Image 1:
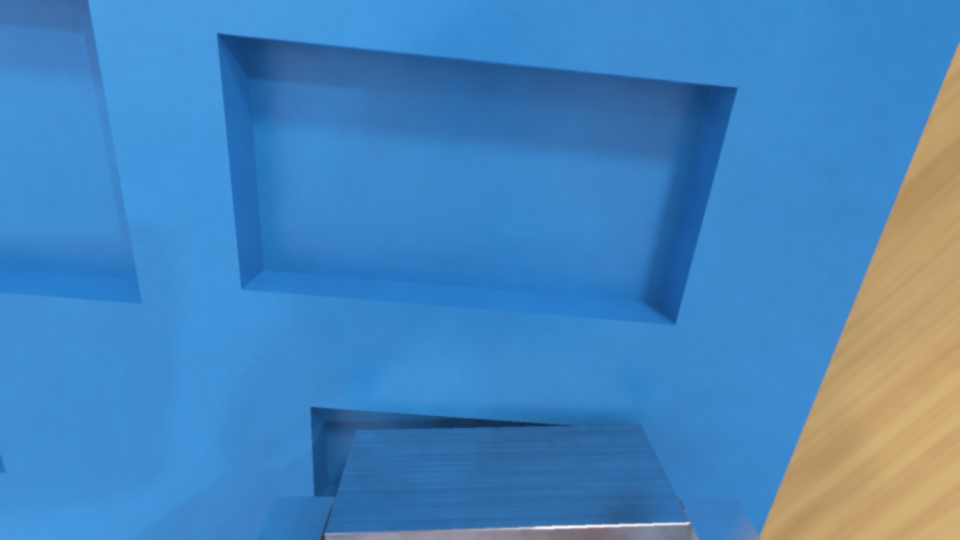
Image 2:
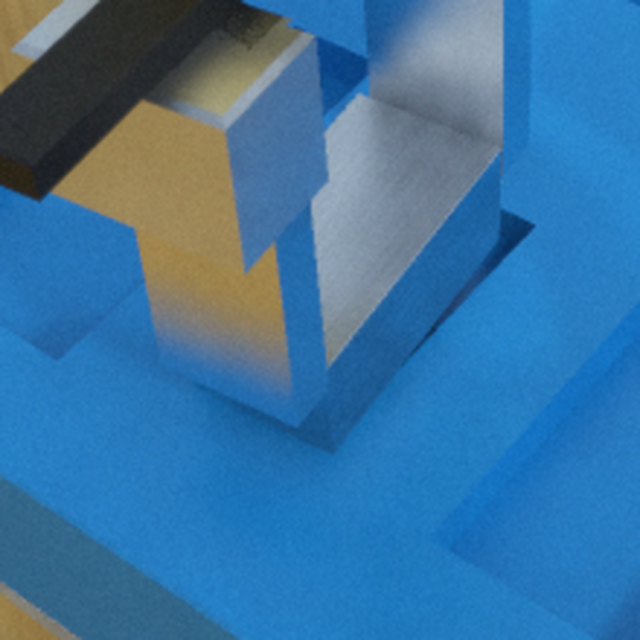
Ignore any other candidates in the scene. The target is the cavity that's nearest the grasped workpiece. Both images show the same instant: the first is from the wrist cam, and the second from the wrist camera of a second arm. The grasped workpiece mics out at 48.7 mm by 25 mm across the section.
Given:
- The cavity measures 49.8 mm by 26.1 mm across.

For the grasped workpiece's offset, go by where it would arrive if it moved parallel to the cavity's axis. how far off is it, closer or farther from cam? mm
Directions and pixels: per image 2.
closer, 8 mm

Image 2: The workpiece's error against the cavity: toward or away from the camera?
Toward
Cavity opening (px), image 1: [448, 474]
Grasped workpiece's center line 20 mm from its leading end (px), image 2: [343, 224]
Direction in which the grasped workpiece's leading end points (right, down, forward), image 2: [0.14, 0.65, 0.75]
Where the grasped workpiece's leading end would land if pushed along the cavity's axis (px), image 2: [349, 322]
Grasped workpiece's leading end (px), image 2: [348, 311]

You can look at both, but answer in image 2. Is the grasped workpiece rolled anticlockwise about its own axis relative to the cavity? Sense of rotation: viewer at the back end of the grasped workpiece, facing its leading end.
Yes

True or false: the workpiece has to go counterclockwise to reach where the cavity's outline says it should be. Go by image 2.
False.
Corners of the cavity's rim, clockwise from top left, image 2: [213, 343], [402, 160], [536, 225], [348, 421]
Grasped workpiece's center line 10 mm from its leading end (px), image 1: [502, 530]

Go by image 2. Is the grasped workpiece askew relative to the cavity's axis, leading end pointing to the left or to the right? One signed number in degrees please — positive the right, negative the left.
1

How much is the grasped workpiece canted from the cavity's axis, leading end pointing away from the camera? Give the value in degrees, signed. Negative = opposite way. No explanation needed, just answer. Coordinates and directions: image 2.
1

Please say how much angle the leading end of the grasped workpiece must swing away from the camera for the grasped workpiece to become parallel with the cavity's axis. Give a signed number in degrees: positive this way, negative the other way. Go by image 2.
-1
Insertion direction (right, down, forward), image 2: [0.12, 0.67, 0.73]

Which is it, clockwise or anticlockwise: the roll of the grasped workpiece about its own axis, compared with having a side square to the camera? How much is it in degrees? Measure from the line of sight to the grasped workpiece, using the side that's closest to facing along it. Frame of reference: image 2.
Clockwise, 35°
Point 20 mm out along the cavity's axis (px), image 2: [376, 194]
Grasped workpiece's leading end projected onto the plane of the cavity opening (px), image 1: [498, 472]
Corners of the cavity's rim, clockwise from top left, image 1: [310, 406], [592, 427], [570, 534], [315, 518]
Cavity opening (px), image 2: [377, 283]
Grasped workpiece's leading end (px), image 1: [499, 483]
